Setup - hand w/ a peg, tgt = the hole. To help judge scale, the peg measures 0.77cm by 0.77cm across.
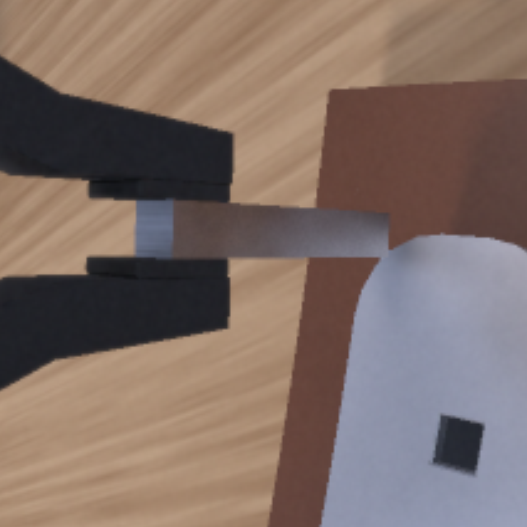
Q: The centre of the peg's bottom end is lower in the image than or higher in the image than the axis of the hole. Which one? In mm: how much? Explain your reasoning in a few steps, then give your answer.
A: Tip at [370, 234], hole at [456, 444]
Gap along the axis ≈ 7.1 mm
Pushed straight in, it lands at [393, 239]
Its miss has a component of 202.1 px toward the top of the picture
Scale that way ≈ 5.65 px/mm
Offset = 202.1 / 5.65 = 35.8 mm
Answer: Higher, 35.8 mm
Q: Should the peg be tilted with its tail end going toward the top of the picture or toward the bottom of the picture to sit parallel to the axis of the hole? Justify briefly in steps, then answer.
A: Tip at [370, 234]
50 mm back along its center line: [157, 228]
If it were straight, that would be at [153, 188]
The difference has a component of 40.5 px toward the bottom of the picture
At about 7.34 px/mm, that's 40.5 / 7.34 = 5.5 mm
Its tail end leans asin(5.5 / 50) = 6° that way, so its tip points toward the top of the picture
Answer: Up
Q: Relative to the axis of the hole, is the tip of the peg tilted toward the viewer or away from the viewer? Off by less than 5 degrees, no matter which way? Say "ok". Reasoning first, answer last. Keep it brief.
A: Tip at [370, 234]
50 mm back along its center line: [157, 228]
If it were straight, that would be at [153, 188]
The difference has a component of 5.7 px toward the viewer
At about 4.7 px/mm, that's 5.7 / 4.7 = 1.2 mm
Its tail end leans asin(1.2 / 50) = 1° that way, so its tip points away from the viewer
Answer: ok
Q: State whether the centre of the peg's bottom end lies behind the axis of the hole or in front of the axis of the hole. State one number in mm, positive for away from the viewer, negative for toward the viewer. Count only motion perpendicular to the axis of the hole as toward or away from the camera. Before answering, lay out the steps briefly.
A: Tip at [370, 234], hole at [456, 444]
Gap along the axis ≈ 7.1 mm
Pushed straight in, it lands at [393, 239]
Its miss has a component of 76.9 px away from the viewer
Scale that way ≈ 4.72 px/mm
Offset = 76.9 / 4.72 = 16.3 mm
Answer: 16.3
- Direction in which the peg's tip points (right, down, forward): [0.75, 0.00, 0.67]
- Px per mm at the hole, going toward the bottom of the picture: 5.8
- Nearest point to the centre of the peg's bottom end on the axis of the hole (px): [435, 447]
